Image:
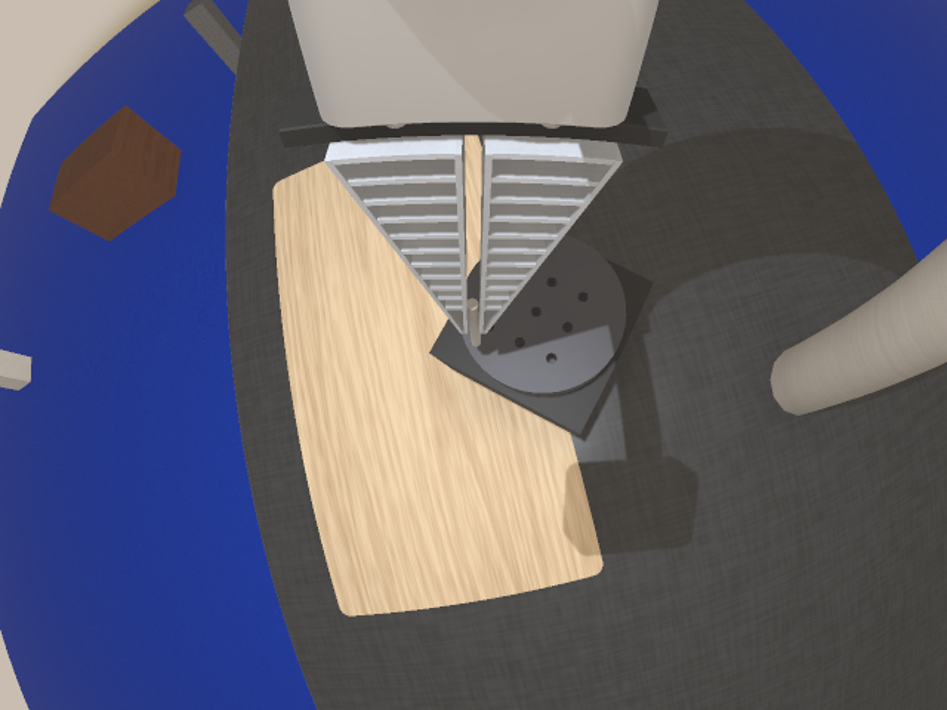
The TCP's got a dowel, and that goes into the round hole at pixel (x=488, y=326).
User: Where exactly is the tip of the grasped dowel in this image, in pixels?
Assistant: x=476, y=342

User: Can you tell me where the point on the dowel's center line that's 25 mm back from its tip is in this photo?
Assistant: x=474, y=328

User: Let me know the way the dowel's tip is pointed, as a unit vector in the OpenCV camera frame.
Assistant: [0.03, 0.23, 0.97]

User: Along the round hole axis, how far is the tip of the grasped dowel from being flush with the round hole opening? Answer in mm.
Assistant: Hard to tell from this far: probably 0 to 25 mm. A closer look would help.

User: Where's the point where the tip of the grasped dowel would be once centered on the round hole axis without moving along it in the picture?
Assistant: x=484, y=319

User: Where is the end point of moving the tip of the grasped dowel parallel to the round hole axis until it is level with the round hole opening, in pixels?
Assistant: x=480, y=347

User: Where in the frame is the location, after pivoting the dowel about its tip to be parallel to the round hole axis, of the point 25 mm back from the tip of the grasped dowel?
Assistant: x=467, y=330

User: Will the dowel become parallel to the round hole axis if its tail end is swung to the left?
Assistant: Yes

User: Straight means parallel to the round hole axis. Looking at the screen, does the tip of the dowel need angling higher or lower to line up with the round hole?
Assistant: Higher

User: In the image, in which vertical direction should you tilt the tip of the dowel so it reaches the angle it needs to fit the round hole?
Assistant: Up

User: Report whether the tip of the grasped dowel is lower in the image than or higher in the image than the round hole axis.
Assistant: Lower
